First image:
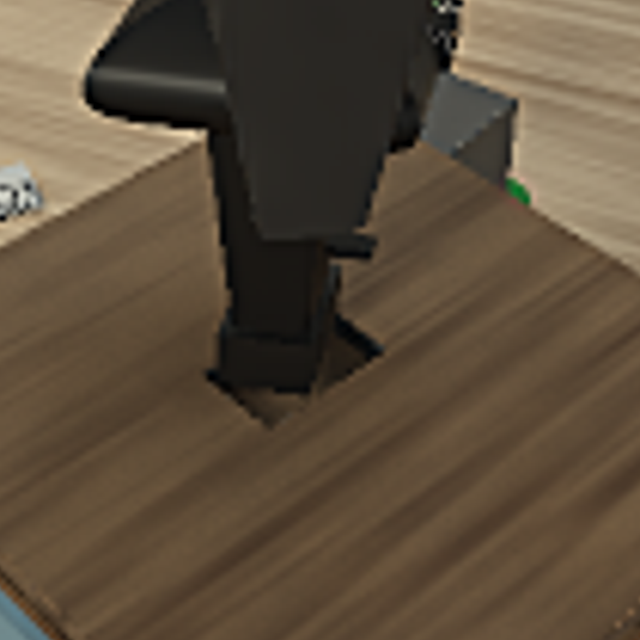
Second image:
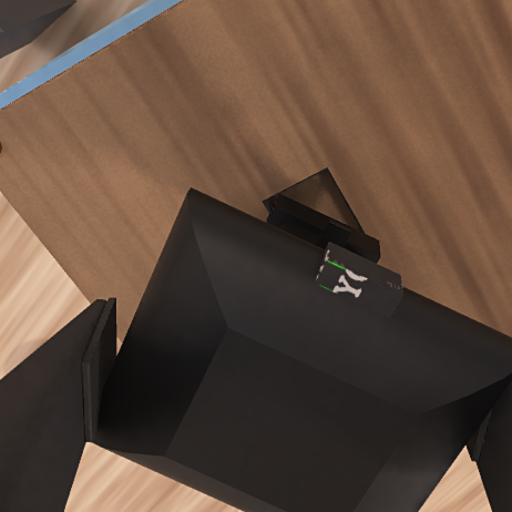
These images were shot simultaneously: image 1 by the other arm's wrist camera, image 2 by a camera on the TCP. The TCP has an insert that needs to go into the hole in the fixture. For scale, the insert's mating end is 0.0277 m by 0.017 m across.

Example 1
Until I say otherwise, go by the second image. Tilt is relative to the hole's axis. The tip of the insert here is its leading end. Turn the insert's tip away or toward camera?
toward
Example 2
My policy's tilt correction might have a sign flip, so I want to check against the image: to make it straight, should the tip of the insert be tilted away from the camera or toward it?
The tip should be tilted toward the camera.
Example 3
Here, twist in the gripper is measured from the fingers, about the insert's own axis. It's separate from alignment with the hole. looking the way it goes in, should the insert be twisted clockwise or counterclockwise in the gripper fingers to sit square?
counterclockwise
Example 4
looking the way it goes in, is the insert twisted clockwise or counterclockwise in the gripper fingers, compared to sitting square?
clockwise
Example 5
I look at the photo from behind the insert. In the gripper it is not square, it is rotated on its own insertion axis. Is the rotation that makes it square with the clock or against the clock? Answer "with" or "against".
against
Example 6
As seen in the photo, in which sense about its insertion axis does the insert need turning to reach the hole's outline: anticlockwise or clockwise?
clockwise
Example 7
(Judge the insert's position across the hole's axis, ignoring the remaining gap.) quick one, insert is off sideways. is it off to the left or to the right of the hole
to the left
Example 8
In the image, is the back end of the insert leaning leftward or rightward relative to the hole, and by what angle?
Leftward, 7°
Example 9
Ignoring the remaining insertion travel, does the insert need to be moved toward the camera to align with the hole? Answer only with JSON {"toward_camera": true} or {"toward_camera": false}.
{"toward_camera": true}
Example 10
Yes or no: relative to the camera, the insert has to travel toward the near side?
Yes
